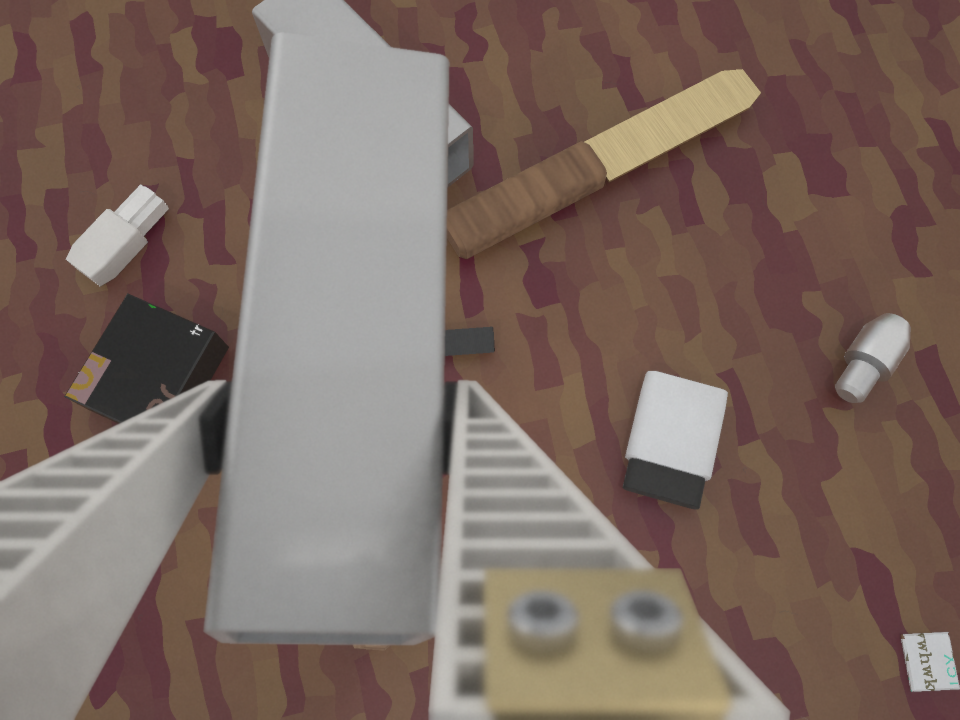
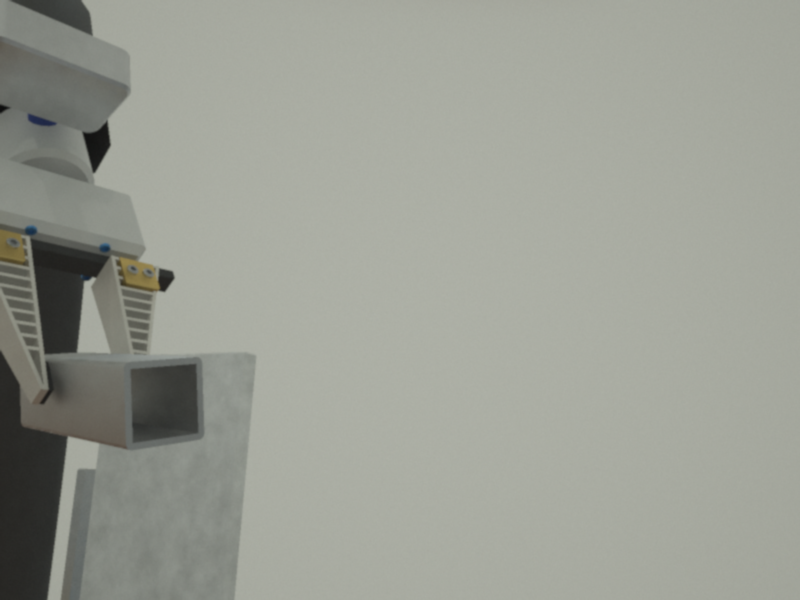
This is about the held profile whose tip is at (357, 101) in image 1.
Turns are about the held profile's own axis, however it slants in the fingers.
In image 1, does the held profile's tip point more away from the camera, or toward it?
away

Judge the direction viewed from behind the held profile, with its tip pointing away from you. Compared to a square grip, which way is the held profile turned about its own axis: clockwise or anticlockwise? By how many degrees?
clockwise, 11 deg
